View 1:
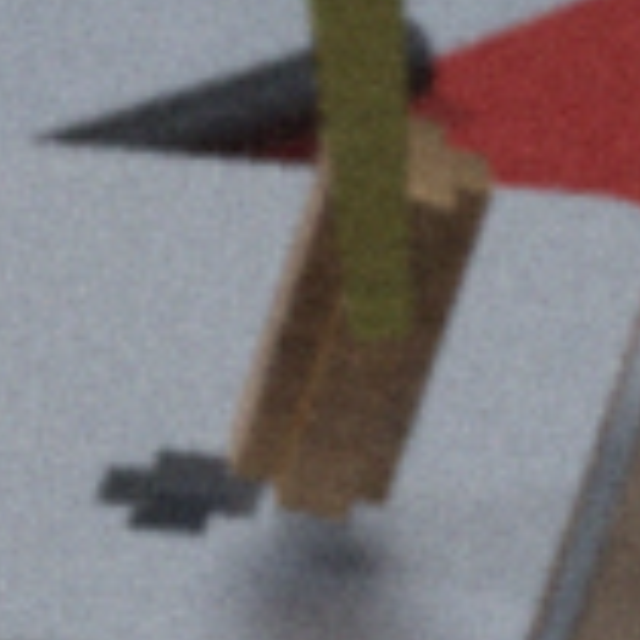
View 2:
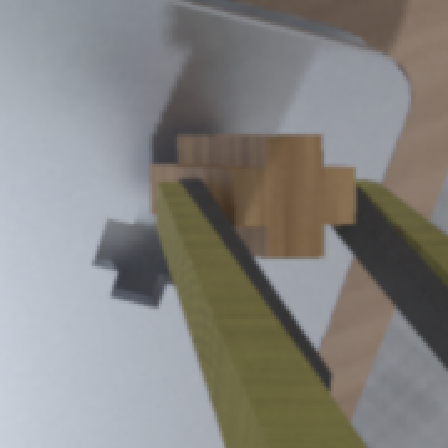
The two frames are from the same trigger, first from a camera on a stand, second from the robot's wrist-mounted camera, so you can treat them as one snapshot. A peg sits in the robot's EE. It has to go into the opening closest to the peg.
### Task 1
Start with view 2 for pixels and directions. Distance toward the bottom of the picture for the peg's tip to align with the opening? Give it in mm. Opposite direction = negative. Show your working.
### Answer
Tip at [202, 188], opening at [150, 254]
Gap along the axis ≈ 3.7 mm
Pushed straight in, it lands at [193, 178]
Its miss has a component of 76.4 px toward the top of the picture
Scale that way ≈ 8.66 px/mm
Offset = 76.4 / 8.66 = 8.8 mm
=> 8.8

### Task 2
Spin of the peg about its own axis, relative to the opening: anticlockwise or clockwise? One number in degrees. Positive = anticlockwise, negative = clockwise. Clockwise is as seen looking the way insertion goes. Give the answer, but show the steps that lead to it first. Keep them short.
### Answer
Across its tip, its midline runs from [201, 135] to [203, 241]
Matched to the opening, that would run from [215, 136] to [189, 239]
So it's rolled about 15° anticlockwise
=> 15

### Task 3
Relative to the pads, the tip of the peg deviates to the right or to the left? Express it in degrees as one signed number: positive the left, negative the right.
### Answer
4

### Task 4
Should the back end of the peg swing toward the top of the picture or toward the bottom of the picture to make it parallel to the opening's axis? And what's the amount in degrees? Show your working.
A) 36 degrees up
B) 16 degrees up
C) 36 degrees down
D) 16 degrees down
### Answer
Tip at [202, 188]
20 mm back along its center line: [269, 194]
If it were straight, that would be at [255, 251]
The difference has a component of 54.2 px toward the top of the picture
At about 9.94 px/mm, that's 54.2 / 9.94 = 5.5 mm
Its back end leans asin(5.5 / 20) = 16° that way, so its tip points toward the bottom of the picture
=> D

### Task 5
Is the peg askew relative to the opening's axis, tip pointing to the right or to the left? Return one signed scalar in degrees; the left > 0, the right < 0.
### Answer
3

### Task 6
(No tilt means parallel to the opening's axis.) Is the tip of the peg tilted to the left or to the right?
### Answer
The tip is tilted to the left.
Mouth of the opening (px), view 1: [180, 491]
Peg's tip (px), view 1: [306, 471]
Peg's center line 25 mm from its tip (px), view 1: [405, 179]
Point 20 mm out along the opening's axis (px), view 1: [177, 245]
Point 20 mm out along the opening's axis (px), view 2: [196, 322]
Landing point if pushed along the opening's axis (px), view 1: [306, 517]

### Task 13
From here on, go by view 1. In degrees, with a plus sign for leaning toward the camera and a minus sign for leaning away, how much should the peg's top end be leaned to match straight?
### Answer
-2°

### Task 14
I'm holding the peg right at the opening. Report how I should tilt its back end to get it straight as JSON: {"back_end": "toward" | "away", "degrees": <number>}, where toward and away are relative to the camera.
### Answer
{"back_end": "away", "degrees": 2}
